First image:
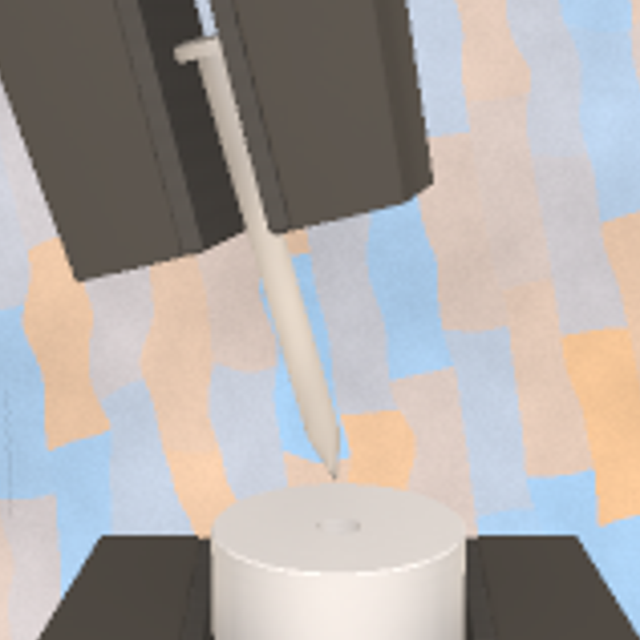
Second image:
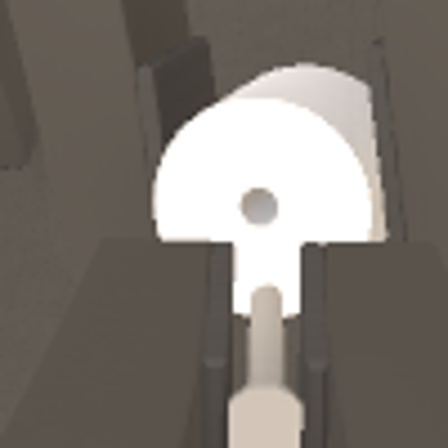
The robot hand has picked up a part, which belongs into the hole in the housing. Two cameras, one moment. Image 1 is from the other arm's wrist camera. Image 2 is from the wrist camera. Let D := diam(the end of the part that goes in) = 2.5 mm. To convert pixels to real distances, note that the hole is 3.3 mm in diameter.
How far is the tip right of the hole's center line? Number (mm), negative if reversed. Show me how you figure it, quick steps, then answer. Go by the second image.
Tip at [267, 287], hole at [259, 207]
Gap along the axis ≈ 1.4 mm
Pushed straight in, it lands at [271, 282]
Its miss has a component of 12.1 px right
Scale that way ≈ 11.89 px/mm
Offset = 12.1 / 11.89 = 1.0 mm
Final answer: 1.0
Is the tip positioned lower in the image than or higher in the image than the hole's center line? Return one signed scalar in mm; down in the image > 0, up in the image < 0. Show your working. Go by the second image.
Tip at [267, 287], hole at [259, 207]
Gap along the axis ≈ 1.4 mm
Pushed straight in, it lands at [271, 282]
Its miss has a component of 74.7 px down in the image
Scale that way ≈ 11.94 px/mm
Offset = 74.7 / 11.94 = 6.3 mm
Final answer: 6.3
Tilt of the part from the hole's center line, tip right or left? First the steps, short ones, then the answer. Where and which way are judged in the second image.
Tip at [267, 287]
30 mm back along its center line: [265, 407]
If it were straight, that would be at [147, 406]
The difference has a component of 113.6 px right
At about 14.38 px/mm, that's 113.6 / 14.38 = 7.9 mm
Its rear end leans asin(7.9 / 30) = 15° that way, so its tip points left
Final answer: Left
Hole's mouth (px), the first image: [339, 526]
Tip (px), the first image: [336, 479]
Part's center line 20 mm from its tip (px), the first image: [264, 227]
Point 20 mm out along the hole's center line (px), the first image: [339, 256]
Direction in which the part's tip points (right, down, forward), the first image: [0.27, 0.93, 0.25]
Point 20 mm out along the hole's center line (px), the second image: [184, 270]
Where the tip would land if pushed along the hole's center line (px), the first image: [336, 496]
